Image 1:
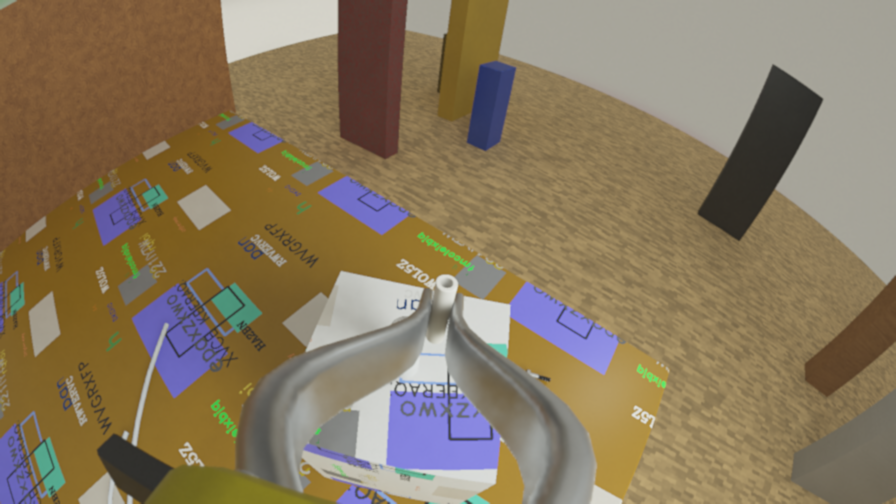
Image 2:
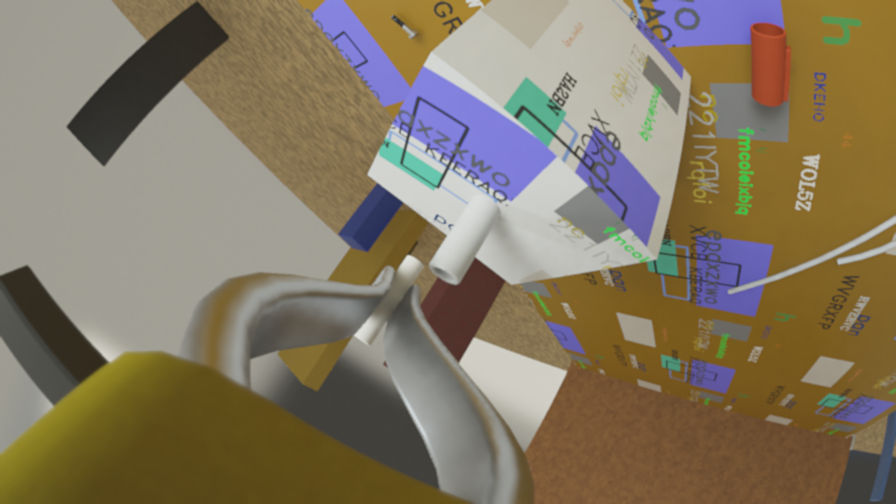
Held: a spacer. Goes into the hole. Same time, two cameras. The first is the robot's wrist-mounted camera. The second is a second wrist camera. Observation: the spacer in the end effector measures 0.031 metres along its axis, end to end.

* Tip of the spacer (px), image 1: [435, 336]
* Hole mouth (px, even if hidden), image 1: [406, 328]
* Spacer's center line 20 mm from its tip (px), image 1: [441, 304]
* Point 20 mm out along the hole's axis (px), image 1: [408, 297]
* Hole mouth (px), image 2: [443, 274]
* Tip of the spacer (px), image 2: [415, 261]
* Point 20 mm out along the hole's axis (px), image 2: [413, 323]
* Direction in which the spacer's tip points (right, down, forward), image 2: [0.52, -0.78, 0.34]
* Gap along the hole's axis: 2.9 mm
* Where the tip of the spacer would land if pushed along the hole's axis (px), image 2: [420, 254]
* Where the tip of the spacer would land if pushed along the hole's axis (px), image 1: [434, 340]

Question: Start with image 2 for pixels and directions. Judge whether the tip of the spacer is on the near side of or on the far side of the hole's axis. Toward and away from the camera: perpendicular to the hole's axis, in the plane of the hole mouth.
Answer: Near side

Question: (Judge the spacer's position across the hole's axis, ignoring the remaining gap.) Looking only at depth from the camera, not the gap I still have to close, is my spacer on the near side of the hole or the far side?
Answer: It's on the near side.

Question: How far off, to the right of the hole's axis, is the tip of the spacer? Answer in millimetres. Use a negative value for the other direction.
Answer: -10.5

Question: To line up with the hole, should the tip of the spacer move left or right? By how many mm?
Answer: 10.5 mm right

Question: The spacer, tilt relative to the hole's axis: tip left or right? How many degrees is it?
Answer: 1.2° right

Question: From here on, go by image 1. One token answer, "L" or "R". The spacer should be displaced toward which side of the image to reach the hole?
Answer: L

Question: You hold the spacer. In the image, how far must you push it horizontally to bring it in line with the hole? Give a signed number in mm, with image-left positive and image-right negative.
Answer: +10.9 mm
